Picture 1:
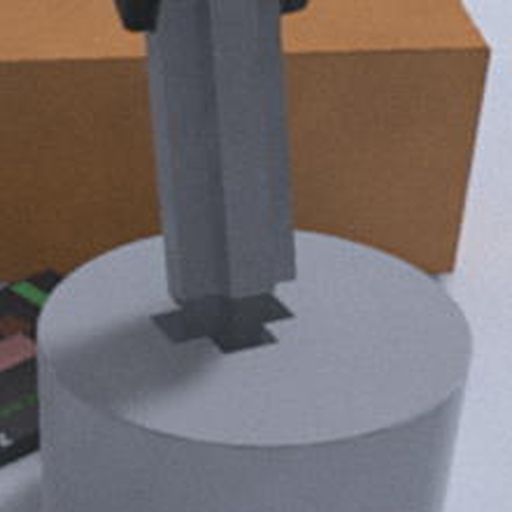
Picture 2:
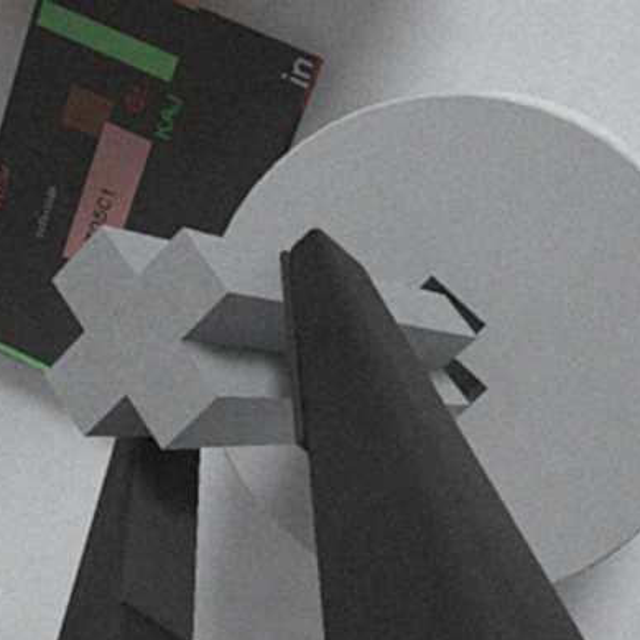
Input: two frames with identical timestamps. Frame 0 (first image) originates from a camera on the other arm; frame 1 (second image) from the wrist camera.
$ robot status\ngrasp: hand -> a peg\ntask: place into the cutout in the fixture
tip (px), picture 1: (232, 287)
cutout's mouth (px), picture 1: (222, 316)
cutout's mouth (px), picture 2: (403, 358)
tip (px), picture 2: (406, 364)
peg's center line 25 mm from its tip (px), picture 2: (333, 357)
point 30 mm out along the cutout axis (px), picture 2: (366, 406)
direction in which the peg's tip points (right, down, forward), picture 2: [0.51, -0.02, 0.86]
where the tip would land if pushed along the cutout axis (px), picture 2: (412, 356)
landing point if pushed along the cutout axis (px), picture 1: (230, 317)
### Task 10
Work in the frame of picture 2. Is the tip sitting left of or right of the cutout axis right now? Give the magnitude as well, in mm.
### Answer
1.4 mm right
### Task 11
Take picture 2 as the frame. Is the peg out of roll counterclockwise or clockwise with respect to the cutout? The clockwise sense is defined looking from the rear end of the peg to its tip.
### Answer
clockwise
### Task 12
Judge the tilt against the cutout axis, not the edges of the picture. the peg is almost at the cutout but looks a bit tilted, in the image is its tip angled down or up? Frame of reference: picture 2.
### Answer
its tip is angled down.
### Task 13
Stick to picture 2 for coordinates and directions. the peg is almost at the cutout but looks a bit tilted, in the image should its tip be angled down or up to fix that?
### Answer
its tip should be angled up.
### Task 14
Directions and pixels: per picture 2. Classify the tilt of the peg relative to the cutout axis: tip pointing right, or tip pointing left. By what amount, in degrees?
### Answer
14.3° right
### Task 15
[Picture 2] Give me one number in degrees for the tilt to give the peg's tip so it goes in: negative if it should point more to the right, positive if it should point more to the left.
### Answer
+14.3°
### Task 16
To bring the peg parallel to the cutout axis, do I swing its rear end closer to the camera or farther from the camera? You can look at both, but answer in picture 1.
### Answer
closer
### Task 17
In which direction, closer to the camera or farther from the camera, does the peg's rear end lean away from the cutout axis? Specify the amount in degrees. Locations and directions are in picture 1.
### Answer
18.4° farther
